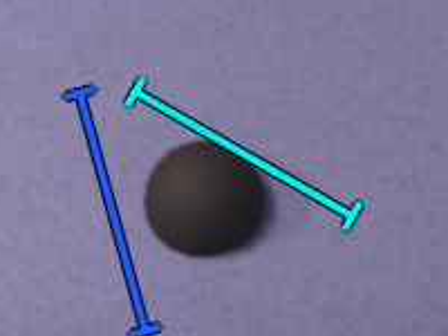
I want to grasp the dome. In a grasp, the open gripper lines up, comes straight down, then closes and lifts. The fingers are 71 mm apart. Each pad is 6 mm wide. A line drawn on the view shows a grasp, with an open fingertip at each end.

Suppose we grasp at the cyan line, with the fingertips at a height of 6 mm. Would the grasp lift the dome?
No
